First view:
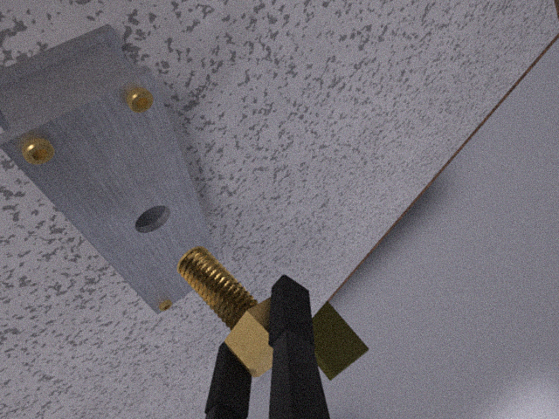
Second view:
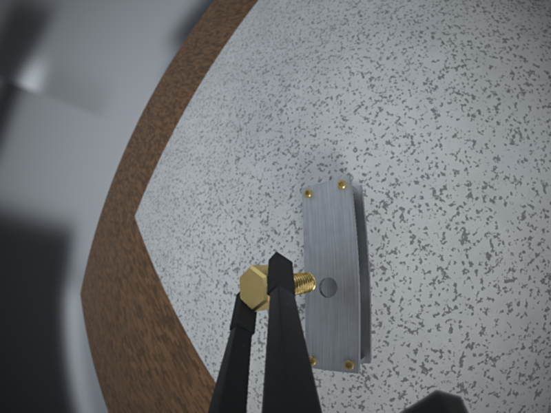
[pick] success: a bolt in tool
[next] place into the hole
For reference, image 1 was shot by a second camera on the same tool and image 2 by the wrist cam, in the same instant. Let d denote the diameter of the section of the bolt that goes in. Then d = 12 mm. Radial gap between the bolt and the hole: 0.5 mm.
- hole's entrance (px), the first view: [153, 219]
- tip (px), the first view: [191, 259]
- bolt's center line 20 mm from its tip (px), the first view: [229, 300]
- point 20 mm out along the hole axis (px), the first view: [183, 262]
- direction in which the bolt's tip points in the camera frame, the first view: [-0.69, -0.56, 0.46]
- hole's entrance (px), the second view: [327, 287]
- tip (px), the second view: [307, 282]
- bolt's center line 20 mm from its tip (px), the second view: [283, 285]
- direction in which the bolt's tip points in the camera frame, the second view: [0.70, 0.14, 0.70]
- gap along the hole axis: 19.0 mm
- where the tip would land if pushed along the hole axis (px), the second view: [323, 282]
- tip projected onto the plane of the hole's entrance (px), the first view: [163, 219]
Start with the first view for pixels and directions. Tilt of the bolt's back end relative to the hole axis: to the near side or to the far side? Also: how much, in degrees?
4° to the near side
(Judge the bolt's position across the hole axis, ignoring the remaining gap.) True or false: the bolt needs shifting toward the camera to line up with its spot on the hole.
True
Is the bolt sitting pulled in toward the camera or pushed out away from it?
Pushed out away from the camera, 3.6 mm.
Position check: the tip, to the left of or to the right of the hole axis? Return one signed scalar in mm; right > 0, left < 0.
2.6
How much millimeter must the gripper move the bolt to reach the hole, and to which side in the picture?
2.6 mm to the left
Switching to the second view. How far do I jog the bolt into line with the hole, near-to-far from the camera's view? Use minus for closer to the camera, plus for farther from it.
-2.8 mm
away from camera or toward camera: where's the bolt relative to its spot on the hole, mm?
away from camera, 2.8 mm
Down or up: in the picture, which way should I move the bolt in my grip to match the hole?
down
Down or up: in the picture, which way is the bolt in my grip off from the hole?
up
